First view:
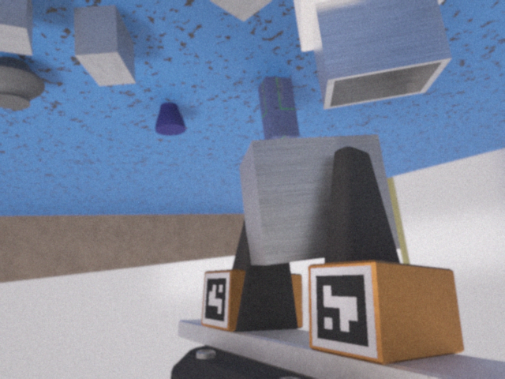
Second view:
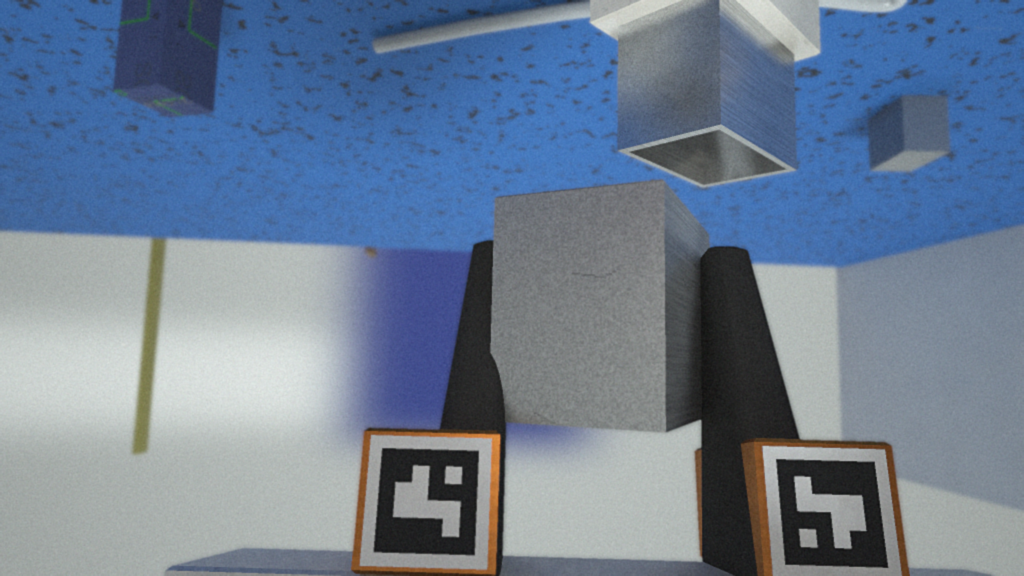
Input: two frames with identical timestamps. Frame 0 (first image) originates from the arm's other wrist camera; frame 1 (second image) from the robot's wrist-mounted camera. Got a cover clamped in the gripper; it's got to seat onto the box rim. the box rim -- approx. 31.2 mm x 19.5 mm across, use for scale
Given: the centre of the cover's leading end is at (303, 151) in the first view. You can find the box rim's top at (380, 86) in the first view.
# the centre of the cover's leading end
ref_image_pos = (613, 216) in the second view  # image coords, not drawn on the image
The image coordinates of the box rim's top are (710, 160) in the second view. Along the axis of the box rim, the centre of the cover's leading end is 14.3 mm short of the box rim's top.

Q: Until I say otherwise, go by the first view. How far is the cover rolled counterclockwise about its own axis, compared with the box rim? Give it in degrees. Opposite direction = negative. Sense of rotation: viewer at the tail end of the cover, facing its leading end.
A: -18
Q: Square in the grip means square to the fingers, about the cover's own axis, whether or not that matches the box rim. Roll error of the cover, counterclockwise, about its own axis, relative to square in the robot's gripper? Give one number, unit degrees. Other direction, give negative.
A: 25
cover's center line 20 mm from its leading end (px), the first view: (312, 217)
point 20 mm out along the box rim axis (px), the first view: (393, 153)
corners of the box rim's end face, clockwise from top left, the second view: (617, 150), (720, 124), (797, 170), (702, 187)
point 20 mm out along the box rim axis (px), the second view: (711, 268)
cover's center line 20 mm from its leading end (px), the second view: (612, 342)
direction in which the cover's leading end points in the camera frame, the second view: [0.02, -0.99, 0.12]
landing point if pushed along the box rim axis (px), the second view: (614, 130)
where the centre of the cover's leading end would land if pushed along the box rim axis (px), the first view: (296, 107)
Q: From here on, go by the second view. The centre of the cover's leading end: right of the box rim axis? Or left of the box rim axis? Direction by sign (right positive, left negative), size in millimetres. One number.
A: -16
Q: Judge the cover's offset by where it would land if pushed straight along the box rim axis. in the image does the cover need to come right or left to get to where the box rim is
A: right
